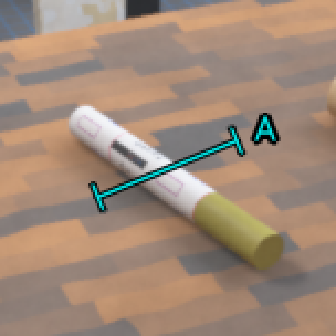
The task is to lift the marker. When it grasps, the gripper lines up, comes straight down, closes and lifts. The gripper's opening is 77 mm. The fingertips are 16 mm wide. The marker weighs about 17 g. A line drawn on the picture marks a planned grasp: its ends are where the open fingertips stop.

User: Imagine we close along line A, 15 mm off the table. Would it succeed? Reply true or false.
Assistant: false
